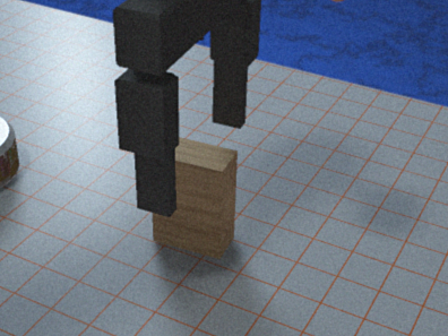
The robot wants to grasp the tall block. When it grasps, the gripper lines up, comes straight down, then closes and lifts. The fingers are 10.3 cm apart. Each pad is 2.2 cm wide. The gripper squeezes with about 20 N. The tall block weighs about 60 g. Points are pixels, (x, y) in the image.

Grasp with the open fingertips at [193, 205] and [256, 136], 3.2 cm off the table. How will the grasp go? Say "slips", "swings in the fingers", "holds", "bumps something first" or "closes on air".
bumps something first
